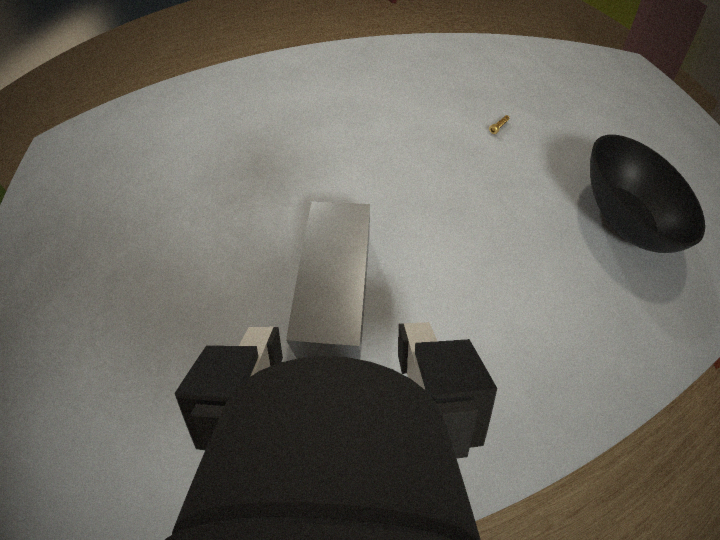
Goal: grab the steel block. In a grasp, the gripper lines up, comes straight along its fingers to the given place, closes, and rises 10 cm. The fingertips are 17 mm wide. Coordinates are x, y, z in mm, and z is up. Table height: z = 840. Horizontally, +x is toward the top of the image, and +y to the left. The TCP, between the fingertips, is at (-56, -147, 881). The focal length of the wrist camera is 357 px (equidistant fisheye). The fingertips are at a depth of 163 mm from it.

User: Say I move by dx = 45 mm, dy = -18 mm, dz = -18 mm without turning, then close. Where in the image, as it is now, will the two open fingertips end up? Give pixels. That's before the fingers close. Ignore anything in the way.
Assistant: (327, 279) and (423, 275)

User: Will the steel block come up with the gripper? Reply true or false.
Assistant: false

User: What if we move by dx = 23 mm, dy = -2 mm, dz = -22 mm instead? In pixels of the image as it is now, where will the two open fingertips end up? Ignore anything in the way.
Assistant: (296, 316) and (396, 313)

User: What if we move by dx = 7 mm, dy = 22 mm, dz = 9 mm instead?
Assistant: (233, 319) and (350, 318)

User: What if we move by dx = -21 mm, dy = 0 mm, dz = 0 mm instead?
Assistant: (277, 386) and (399, 384)

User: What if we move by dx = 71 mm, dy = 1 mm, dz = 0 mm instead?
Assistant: (293, 223) and (390, 220)

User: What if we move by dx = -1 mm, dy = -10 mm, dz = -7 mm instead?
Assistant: (303, 349) and (417, 346)
